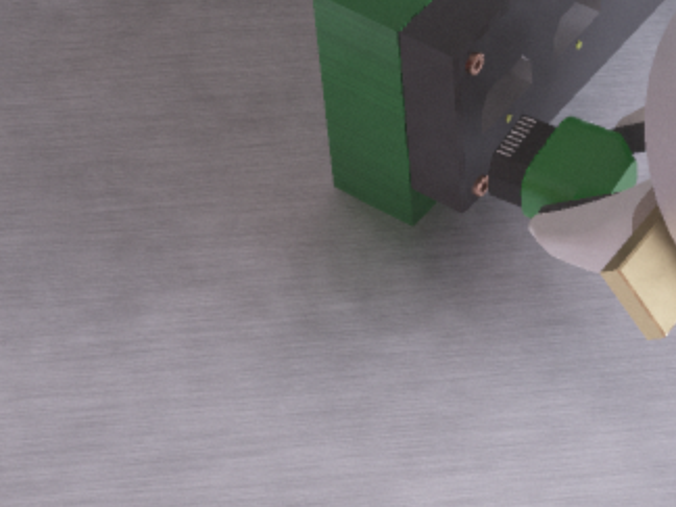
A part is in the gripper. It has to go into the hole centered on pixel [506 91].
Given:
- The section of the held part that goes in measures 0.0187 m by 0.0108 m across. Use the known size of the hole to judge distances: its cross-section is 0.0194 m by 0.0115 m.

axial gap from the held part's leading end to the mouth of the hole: 11.7 mm

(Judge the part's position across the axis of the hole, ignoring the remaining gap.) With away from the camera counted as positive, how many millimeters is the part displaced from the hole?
-10.9 mm

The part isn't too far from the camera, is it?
No, it isn't.
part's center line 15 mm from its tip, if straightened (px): [564, 176]
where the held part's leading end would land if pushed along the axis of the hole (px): [465, 128]
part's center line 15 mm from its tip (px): [568, 172]
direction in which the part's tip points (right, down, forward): [-0.90, -0.30, 0.31]

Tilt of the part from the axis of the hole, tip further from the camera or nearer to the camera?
nearer

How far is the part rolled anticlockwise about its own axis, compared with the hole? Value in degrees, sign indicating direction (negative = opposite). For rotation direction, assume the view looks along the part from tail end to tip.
1

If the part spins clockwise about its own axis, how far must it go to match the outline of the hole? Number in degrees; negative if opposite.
1
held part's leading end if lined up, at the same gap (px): [549, 111]
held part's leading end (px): [508, 149]
